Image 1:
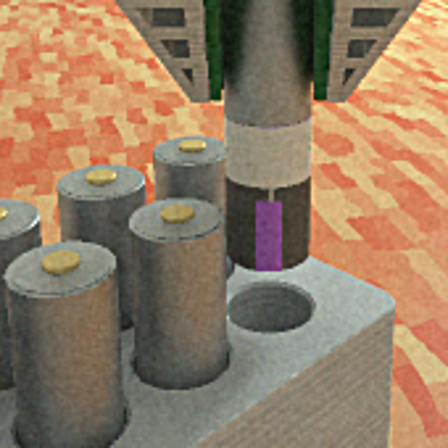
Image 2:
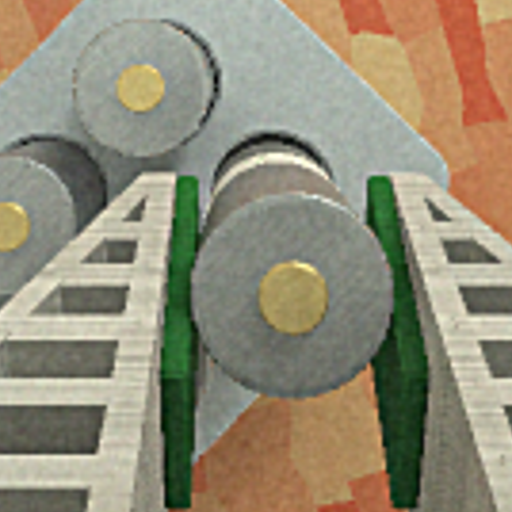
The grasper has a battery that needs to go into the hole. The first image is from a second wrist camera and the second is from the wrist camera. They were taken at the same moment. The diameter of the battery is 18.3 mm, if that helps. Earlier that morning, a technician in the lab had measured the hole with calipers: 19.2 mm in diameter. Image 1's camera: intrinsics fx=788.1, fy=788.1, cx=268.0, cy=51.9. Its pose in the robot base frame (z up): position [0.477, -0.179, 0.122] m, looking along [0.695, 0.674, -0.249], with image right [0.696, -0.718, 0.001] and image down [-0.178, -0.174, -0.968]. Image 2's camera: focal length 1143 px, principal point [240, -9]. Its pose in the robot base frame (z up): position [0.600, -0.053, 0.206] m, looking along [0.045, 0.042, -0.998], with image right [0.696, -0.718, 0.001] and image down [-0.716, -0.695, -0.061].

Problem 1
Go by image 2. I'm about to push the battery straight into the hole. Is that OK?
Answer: Yes. It's lined up and straight, so slide it straight in.
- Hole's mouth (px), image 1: [269, 305]
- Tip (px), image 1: [268, 251]
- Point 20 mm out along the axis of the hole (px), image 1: [269, 223]
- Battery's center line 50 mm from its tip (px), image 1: [268, 27]
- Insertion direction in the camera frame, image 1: [0.00, 0.97, 0.25]
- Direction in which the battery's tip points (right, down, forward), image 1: [0.00, 0.97, 0.25]
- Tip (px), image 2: [271, 205]
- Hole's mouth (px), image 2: [271, 195]
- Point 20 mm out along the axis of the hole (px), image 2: [275, 211]
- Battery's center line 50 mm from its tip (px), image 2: [285, 266]
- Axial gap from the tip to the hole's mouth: 13.2 mm
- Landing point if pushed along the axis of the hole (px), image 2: [269, 195]
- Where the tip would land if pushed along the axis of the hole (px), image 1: [268, 305]
